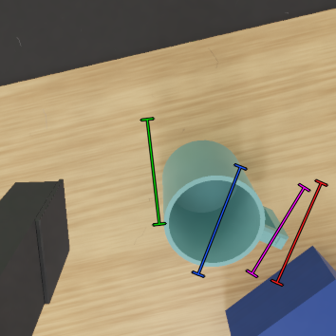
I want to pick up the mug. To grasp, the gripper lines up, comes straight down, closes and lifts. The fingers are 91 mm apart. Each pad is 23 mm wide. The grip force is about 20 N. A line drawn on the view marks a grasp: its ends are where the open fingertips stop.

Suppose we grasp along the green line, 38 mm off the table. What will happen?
A finger catches its edge, and pushes it aside.
